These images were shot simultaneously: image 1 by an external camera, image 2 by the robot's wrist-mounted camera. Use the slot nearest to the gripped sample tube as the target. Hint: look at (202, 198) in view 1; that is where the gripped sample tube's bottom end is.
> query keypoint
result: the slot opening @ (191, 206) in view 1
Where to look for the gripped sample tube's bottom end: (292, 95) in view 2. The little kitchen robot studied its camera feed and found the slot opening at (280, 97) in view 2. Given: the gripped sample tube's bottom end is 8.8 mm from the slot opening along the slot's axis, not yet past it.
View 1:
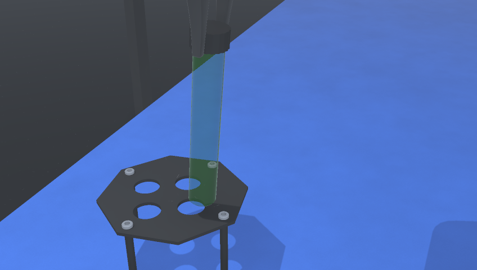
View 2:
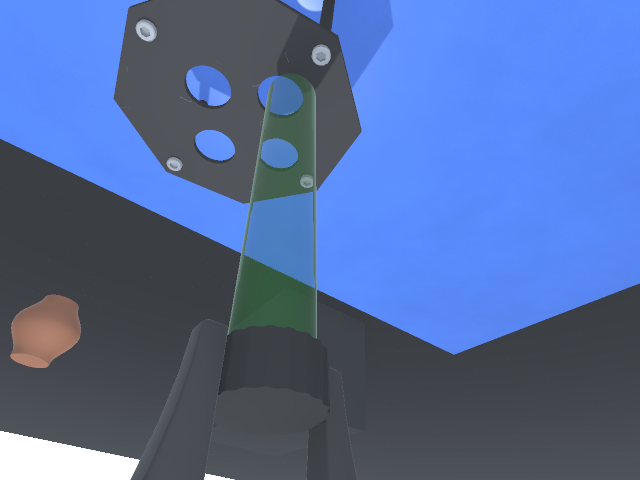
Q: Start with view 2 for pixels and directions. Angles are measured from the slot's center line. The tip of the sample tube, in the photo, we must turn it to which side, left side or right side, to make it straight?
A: right

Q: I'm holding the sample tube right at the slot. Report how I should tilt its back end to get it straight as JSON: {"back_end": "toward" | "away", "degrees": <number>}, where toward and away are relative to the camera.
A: {"back_end": "away", "degrees": 4}

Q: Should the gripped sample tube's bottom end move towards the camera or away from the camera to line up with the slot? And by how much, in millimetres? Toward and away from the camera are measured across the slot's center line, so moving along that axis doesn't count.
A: away, 8 mm

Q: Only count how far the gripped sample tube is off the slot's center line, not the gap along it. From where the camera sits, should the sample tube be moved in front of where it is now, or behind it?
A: behind

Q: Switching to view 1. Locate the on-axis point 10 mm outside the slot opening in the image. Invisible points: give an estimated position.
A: (190, 193)

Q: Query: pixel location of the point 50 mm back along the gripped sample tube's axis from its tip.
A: (205, 129)

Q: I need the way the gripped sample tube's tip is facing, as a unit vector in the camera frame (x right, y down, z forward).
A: [-0.07, 0.85, 0.53]

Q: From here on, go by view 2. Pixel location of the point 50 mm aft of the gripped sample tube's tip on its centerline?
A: (285, 183)

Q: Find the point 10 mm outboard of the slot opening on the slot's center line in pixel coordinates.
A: (276, 112)

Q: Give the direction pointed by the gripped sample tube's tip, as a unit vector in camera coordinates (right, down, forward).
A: [-0.01, -0.72, 0.69]

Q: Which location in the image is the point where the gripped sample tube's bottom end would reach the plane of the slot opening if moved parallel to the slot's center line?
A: (294, 83)

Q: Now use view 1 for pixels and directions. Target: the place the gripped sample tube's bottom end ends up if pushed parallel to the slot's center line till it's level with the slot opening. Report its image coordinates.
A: (202, 210)

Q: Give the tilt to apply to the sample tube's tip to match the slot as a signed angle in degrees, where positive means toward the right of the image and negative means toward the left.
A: +4°

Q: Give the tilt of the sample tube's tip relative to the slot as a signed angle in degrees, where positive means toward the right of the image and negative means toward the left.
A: -4°
